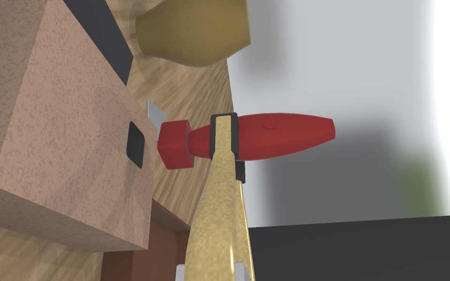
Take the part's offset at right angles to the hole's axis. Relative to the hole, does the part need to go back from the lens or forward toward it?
Forward toward the lens, 4.9 mm.
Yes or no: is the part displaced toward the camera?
No
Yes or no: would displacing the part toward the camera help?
Yes
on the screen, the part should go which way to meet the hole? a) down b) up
b
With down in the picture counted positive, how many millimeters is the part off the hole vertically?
1.6 mm
